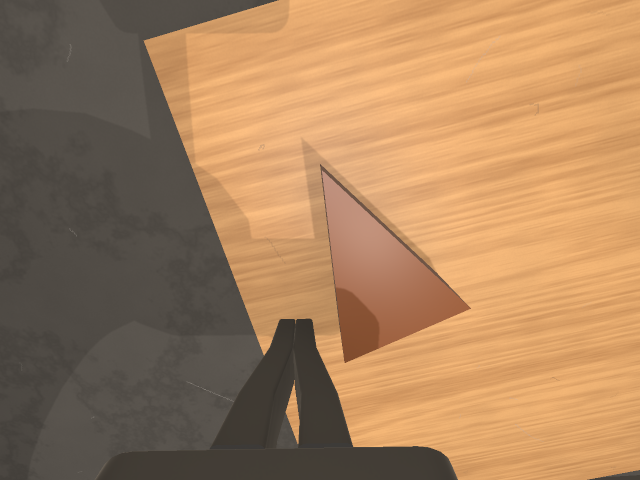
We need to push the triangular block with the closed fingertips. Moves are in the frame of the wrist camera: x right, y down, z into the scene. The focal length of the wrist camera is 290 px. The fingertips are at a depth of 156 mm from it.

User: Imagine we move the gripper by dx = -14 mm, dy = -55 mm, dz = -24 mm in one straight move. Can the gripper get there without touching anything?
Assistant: Yes
